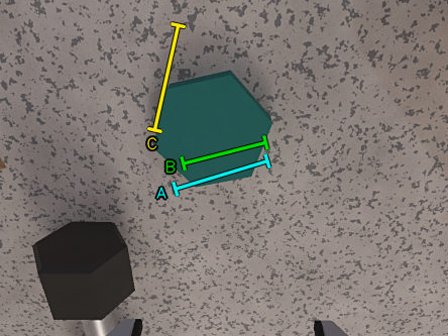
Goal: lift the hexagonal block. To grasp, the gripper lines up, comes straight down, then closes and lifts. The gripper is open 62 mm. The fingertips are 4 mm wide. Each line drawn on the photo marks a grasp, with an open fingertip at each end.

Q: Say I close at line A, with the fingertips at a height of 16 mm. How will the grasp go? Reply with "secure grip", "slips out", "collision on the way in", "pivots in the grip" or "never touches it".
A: never touches it
